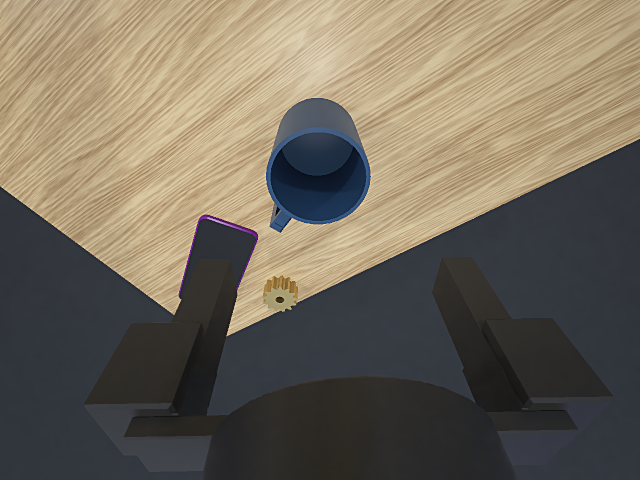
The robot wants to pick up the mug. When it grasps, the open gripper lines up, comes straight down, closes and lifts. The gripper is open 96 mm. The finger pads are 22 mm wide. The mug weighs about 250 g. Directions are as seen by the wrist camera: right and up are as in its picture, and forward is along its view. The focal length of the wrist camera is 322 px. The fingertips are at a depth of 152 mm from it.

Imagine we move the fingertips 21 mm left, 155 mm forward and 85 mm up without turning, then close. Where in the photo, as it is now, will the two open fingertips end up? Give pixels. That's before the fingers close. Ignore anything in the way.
[255, 169] and [355, 168]

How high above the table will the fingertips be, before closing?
44 mm

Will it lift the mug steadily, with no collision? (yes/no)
no

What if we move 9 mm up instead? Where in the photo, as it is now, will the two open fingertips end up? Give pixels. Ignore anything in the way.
[234, 258] and [436, 256]

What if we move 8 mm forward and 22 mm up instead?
[238, 231] and [430, 230]
